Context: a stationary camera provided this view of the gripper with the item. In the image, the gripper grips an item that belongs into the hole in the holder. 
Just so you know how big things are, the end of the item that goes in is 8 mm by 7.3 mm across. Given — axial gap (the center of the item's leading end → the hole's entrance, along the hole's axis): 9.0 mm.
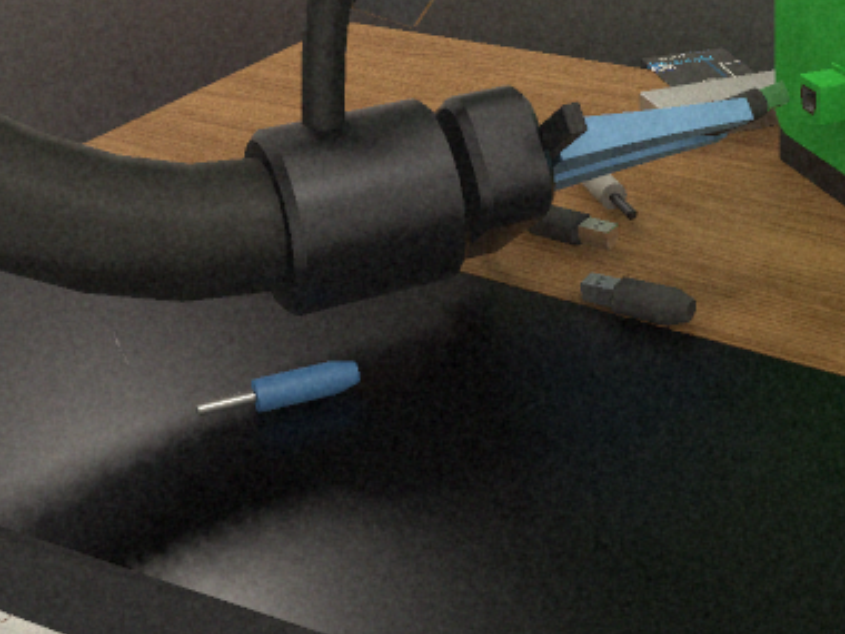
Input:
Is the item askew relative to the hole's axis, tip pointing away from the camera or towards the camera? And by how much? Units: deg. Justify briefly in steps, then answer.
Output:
If it were straight, the item would be seen about 63° from end-on
It's seen about 52° from end-on
Its tail end leans 63 - 52 = 11° towards the camera, so its tip points away from the camera
So: away, 11°

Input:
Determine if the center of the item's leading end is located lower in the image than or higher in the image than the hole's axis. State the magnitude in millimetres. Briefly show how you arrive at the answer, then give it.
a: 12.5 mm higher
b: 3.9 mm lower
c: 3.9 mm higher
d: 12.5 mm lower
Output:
Tip at (781, 93), hole at (808, 99)
Gap along the axis ≈ 9.0 mm
Pushed straight in, it lands at (804, 89)
Its miss has a component of 10.9 px up in the image
Scale that way ≈ 2.83 px/mm
Offset = 10.9 / 2.83 = 3.9 mm
So: c

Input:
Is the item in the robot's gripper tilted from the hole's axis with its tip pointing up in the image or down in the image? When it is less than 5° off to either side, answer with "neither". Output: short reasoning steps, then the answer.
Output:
Tip at (781, 93)
10 mm back along its center line: (760, 101)
If it were straight, that would be at (755, 97)
The difference has a component of 4.8 px down in the image
At about 2.85 px/mm, that's 4.8 / 2.85 = 1.7 mm
Its tail end leans asin(1.7 / 10) = 10° that way, so its tip points up in the image
So: up

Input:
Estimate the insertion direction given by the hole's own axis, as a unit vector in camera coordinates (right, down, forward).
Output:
[0.97, -0.14, 0.21]

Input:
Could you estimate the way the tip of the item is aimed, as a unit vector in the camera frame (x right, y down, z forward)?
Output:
[0.87, -0.27, 0.41]
